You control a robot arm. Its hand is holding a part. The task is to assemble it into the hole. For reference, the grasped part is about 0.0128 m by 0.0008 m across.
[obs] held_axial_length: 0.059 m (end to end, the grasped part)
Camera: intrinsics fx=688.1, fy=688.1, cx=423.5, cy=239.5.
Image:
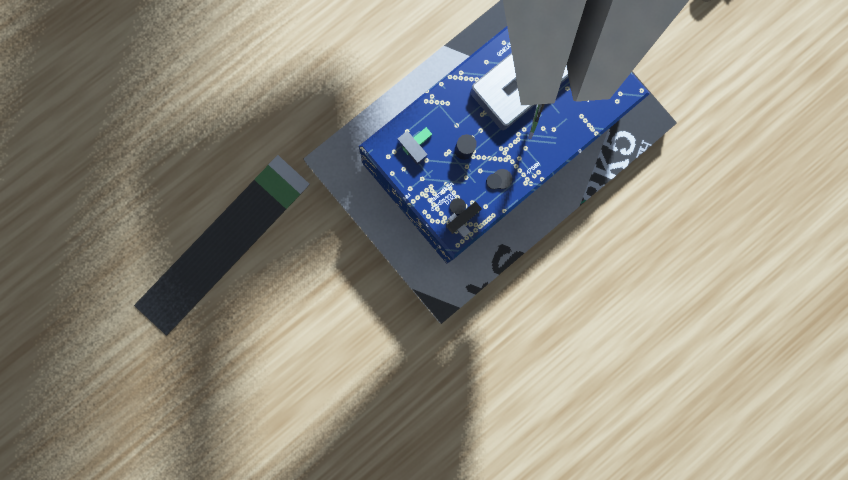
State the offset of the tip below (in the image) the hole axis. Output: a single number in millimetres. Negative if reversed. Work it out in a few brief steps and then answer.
Tip at [536, 114], hole at [527, 74]
Gap along the axis ≈ 4.6 mm
Pushed straight in, it lands at [532, 119]
Its miss has a component of 45.2 px down in the image
Scale that way ≈ 3.99 px/mm
Offset = 45.2 / 3.99 = 11.3 mm
Answer: 11.3
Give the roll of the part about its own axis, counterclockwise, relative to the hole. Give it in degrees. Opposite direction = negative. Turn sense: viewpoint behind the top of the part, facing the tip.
34
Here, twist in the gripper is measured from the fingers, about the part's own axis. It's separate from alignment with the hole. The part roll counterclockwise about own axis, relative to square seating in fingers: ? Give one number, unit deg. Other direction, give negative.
-20
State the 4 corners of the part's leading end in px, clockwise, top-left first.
[540, 90], [544, 91], [531, 139], [527, 138]
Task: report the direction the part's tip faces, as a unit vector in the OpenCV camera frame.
[0.00, 0.23, 0.97]
